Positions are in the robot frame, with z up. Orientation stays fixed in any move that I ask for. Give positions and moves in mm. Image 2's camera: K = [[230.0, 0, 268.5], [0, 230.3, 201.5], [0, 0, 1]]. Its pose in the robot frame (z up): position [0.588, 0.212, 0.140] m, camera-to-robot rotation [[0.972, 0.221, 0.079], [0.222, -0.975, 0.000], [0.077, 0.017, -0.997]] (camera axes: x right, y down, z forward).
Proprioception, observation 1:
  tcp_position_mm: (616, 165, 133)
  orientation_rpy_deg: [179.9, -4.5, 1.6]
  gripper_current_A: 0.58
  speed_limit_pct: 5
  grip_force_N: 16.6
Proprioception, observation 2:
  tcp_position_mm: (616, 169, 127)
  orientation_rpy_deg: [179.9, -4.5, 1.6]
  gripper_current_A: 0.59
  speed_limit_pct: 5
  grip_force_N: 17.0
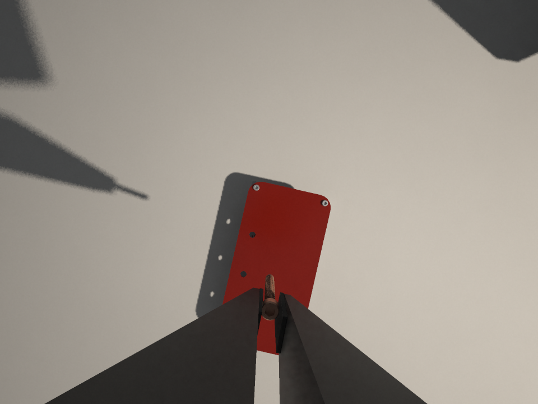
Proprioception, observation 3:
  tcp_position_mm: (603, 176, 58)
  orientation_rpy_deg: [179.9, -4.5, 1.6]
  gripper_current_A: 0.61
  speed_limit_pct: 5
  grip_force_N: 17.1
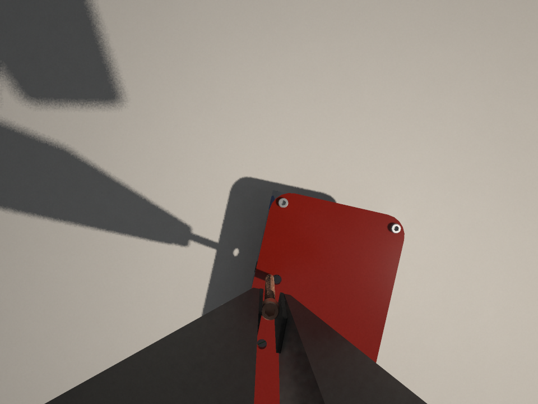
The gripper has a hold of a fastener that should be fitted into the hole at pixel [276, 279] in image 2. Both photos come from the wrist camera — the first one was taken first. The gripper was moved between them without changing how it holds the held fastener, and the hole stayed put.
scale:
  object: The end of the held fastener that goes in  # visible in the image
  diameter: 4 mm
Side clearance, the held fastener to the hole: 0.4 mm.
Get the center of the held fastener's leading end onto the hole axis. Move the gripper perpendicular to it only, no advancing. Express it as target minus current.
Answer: (3, 0, 0)
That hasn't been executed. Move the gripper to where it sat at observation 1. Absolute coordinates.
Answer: (616, 165, 133)
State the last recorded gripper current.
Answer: 0.61 A
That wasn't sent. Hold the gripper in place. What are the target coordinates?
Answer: (603, 176, 58)
